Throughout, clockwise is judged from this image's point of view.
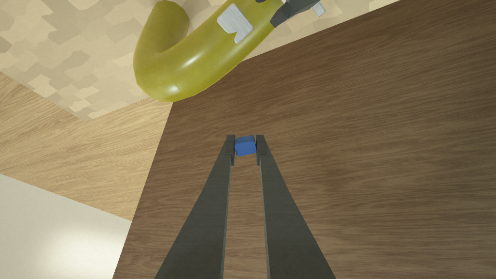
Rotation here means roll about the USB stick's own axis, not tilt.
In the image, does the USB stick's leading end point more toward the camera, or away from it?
away
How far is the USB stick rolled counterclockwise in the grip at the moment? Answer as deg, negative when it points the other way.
+10.5
